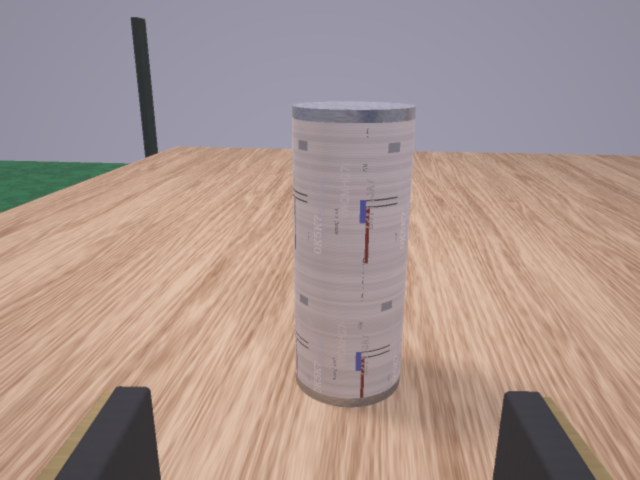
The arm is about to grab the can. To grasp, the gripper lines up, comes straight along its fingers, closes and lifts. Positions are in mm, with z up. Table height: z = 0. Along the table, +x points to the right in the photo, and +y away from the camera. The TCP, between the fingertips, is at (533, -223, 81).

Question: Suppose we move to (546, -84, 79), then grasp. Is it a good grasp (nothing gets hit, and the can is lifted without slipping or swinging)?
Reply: Yes.
